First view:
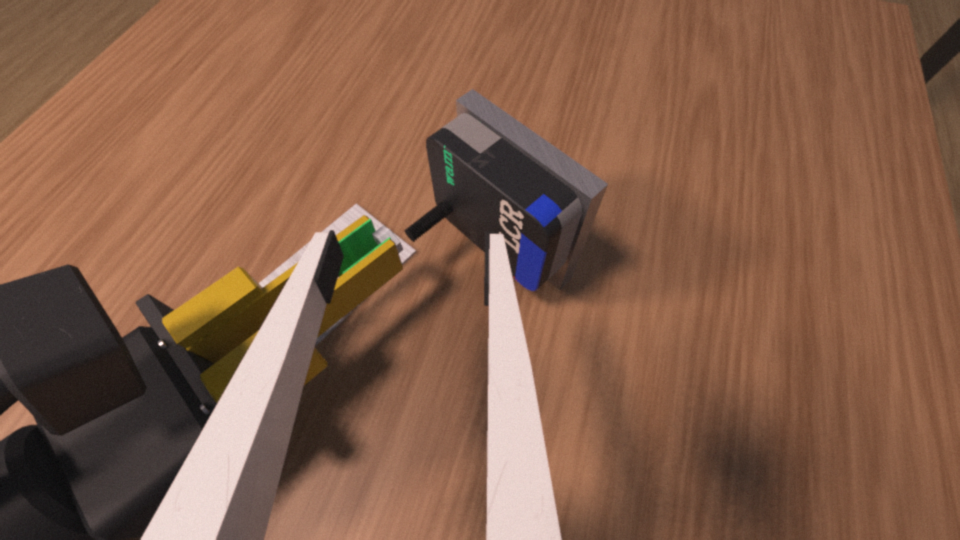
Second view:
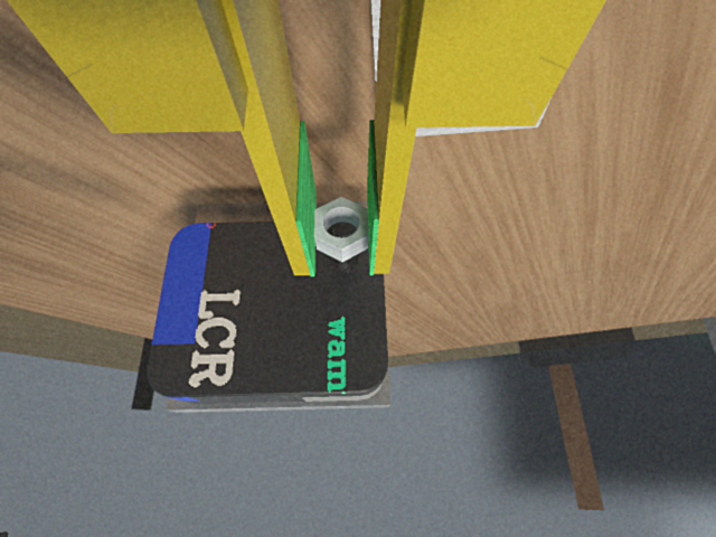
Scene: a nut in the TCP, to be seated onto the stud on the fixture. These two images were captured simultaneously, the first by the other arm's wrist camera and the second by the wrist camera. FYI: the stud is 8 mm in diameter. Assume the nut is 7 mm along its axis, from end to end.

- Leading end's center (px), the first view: (393, 237)
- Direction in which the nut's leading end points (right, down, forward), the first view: [0.71, -0.64, 0.29]
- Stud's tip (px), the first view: (409, 235)
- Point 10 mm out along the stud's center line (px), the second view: (343, 204)
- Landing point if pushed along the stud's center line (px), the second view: (343, 250)
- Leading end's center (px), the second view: (342, 236)
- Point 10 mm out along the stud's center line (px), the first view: (393, 248)
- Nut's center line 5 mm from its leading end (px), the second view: (341, 226)
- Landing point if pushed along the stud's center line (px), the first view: (407, 227)
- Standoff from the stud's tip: 8 mm

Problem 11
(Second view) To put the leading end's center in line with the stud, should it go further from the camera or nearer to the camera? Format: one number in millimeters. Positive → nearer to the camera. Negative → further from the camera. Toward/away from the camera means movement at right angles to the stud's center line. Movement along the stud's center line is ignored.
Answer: -8

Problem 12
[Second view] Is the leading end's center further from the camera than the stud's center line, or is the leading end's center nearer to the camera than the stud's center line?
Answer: Nearer
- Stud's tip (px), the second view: (344, 223)

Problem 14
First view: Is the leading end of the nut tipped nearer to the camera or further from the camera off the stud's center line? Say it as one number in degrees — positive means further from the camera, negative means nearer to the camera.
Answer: -2

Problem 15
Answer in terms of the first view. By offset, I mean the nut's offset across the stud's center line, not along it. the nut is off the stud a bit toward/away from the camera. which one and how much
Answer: toward, 8 mm

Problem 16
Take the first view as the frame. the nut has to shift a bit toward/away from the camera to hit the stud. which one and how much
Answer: away, 8 mm
